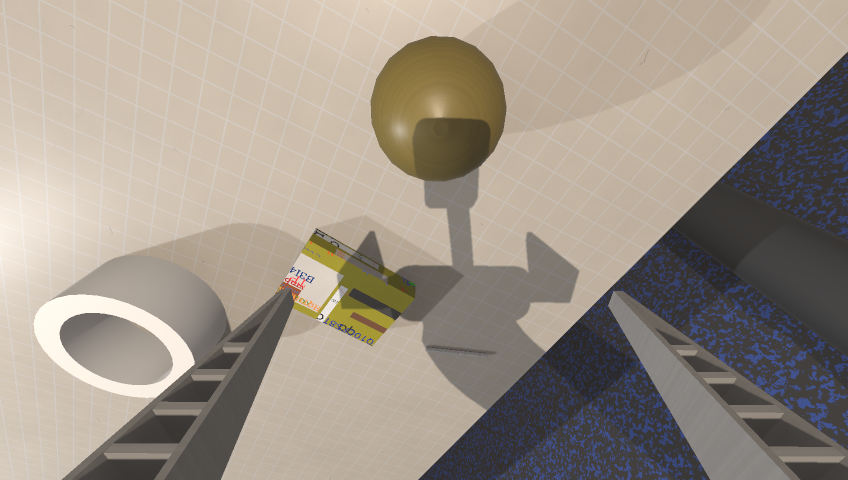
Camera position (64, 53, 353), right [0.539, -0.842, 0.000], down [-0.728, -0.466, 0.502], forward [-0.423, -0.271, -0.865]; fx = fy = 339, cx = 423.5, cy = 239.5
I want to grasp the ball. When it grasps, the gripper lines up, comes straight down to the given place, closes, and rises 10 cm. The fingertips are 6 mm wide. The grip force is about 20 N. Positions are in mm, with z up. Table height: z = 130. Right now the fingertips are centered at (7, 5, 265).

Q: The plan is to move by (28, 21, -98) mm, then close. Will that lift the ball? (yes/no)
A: yes

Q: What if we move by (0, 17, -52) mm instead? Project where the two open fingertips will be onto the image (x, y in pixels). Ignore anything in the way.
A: (295, 206) and (530, 208)

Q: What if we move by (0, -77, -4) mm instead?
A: (477, 370) and (737, 371)

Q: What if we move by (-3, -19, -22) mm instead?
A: (353, 286) and (613, 288)

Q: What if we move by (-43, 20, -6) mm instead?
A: (208, 336) and (482, 338)

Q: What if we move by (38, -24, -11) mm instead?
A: (416, 229) and (734, 231)

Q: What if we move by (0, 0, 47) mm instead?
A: (218, 438) and (715, 441)

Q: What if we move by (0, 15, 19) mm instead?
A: (215, 318) and (606, 321)

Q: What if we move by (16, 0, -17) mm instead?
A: (325, 236) and (623, 238)
